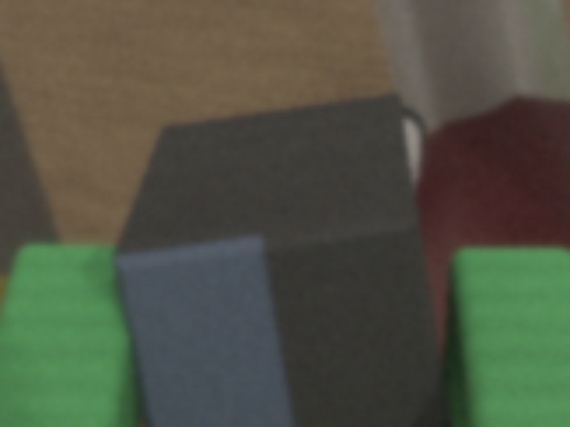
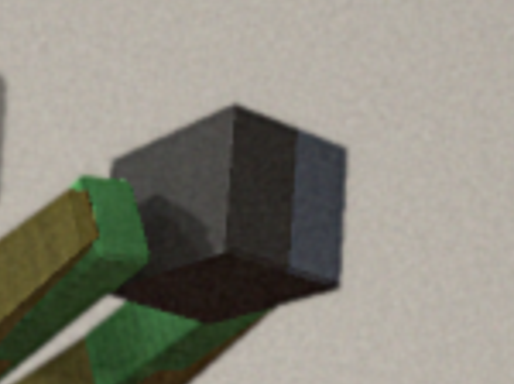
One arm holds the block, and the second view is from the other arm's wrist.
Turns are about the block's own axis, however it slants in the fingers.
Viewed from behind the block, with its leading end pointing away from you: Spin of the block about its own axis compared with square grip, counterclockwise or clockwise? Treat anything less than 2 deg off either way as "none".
Counterclockwise
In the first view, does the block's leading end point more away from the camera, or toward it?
Away
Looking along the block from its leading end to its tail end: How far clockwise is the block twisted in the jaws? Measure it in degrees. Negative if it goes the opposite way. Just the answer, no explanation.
9
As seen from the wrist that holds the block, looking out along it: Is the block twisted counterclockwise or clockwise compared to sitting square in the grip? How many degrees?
Counterclockwise, 9 deg
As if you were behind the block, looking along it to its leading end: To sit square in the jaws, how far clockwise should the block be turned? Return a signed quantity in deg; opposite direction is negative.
9
